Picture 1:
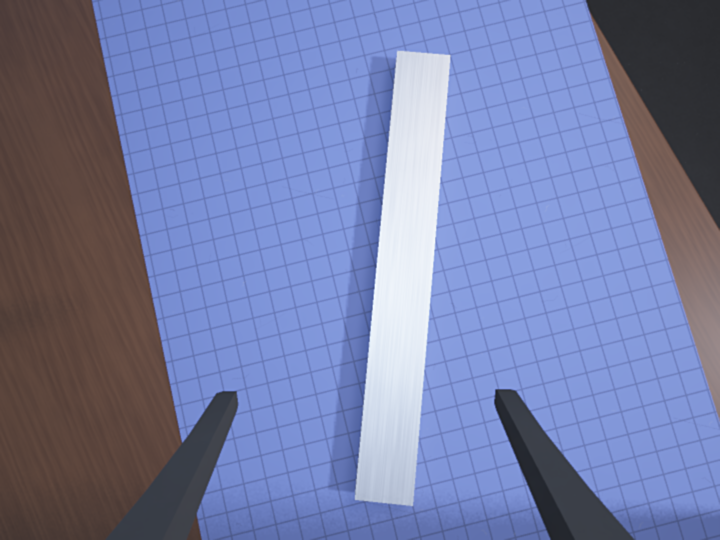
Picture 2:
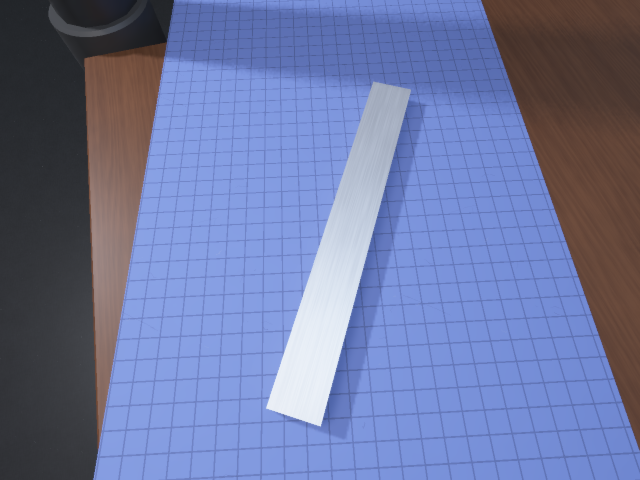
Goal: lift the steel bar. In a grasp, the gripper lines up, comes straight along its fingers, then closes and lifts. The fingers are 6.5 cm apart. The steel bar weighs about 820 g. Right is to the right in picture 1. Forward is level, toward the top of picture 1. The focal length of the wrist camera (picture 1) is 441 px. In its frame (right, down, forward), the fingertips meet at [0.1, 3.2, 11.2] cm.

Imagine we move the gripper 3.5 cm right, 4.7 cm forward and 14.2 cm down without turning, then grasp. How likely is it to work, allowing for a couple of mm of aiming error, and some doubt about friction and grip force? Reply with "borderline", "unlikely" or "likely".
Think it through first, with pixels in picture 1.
Open fingertips: [370, 268] and [481, 266]
Their height above the table: 0.9 cm
Way in: clear.
The fingers overlap it by 0.6 cm from their tips.
Width at the pads: 3.2 cm
Once gripped, the pads press on it about 5° from head-on.
Weight: about 820 g
Center of mass: [403, 268]
The pads can hold that.
Answer: likely

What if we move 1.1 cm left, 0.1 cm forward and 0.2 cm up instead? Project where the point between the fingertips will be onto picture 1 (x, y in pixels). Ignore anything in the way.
[319, 393]
